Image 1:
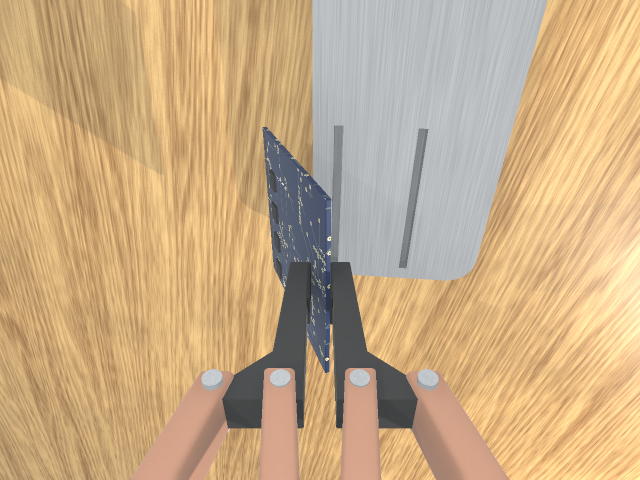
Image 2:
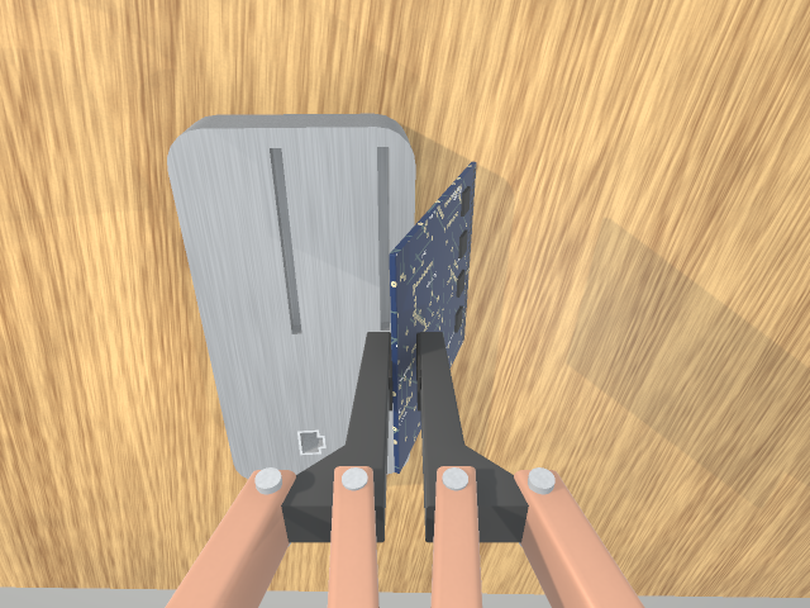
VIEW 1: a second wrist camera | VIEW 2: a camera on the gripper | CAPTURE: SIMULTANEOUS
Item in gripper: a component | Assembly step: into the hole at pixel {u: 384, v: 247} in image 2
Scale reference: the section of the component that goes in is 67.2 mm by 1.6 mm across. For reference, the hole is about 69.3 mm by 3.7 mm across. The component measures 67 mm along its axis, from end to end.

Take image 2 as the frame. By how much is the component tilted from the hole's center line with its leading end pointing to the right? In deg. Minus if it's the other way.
25

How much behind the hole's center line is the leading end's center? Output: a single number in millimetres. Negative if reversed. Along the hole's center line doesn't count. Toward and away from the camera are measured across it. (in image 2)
9.4

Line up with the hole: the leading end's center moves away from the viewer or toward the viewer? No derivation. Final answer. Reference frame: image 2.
toward

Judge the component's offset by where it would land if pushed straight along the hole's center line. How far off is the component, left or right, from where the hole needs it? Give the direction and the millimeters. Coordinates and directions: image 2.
26.7 mm right

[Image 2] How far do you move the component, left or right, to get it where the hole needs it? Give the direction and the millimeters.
26.7 mm left

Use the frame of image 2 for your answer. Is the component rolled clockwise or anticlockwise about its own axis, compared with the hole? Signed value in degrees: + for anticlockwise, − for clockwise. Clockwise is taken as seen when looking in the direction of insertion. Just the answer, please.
1

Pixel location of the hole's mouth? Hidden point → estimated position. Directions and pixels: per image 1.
[336, 202]

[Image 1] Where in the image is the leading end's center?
[270, 203]

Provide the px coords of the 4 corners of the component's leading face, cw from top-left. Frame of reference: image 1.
[262, 130], [266, 129], [276, 264], [273, 264]

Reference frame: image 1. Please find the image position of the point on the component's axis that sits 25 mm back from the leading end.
[287, 231]

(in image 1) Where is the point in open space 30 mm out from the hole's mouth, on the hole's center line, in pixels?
[332, 239]

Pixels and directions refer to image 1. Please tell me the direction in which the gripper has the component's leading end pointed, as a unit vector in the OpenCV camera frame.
[-0.36, -0.50, 0.79]

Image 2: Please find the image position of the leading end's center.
[467, 258]

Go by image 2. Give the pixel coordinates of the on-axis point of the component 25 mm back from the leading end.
[446, 294]

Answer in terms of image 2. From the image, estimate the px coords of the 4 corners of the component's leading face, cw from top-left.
[471, 165], [476, 165], [464, 336], [460, 335]

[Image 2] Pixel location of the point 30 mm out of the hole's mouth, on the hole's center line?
[389, 289]

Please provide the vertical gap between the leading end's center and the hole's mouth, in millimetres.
7.5 mm

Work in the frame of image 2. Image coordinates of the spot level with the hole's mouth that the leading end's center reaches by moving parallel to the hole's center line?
[463, 249]

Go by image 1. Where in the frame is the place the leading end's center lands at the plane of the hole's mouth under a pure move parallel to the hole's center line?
[273, 195]

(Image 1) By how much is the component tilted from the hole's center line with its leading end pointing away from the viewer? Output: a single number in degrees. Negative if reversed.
8

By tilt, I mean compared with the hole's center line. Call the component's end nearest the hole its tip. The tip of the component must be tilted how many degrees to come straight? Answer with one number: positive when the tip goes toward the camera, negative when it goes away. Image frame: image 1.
+8°

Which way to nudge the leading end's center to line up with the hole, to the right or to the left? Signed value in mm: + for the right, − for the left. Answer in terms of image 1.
27.9
